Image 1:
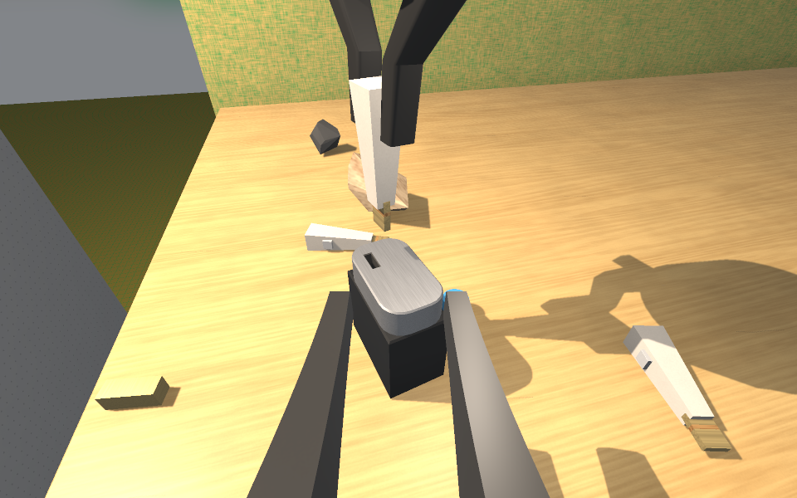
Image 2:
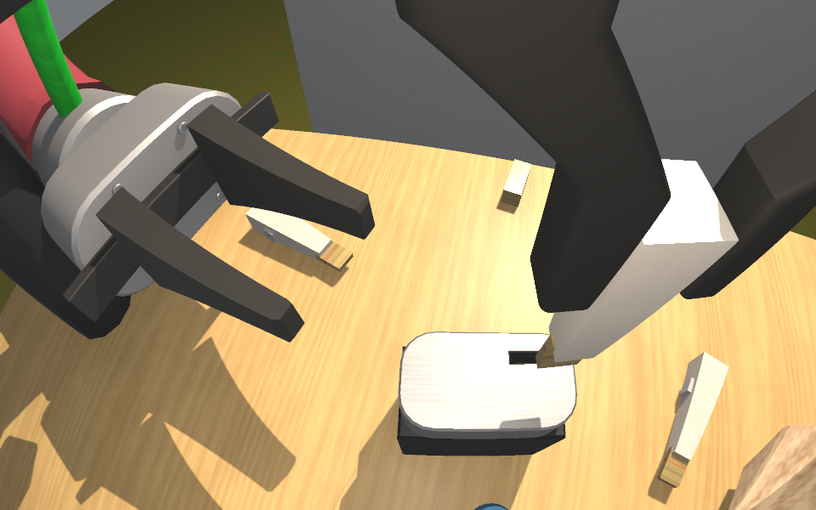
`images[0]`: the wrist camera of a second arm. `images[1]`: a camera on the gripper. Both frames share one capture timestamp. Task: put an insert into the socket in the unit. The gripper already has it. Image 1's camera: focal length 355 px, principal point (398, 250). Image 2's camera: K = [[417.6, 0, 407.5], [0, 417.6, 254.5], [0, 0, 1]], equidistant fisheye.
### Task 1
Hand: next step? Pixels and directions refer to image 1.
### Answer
Turn the insert 5 deg clockwise, as seen from its tail end. Move the insert 6.1 mm to the left and 6.0 mm nearer to the camera. Then slide it straight in.
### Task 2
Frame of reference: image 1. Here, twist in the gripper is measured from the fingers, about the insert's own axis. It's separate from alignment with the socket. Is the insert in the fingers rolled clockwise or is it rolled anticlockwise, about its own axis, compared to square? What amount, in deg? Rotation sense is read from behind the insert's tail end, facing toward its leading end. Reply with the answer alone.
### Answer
0 deg
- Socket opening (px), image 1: (371, 260)
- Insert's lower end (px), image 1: (381, 225)
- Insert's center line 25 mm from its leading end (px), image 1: (380, 181)
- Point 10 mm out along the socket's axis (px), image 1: (371, 245)
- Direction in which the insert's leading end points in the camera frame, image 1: [0.00, 0.79, 0.62]
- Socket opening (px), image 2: (528, 357)
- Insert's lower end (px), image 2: (556, 361)
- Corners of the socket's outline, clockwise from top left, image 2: (509, 351), (546, 351), (546, 362), (510, 363)
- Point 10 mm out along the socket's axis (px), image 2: (535, 346)
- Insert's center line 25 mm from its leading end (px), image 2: (585, 324)
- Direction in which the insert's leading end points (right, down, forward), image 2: [0.03, 0.56, 0.83]
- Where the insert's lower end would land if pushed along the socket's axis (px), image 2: (539, 380)
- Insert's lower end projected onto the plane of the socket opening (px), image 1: (382, 253)
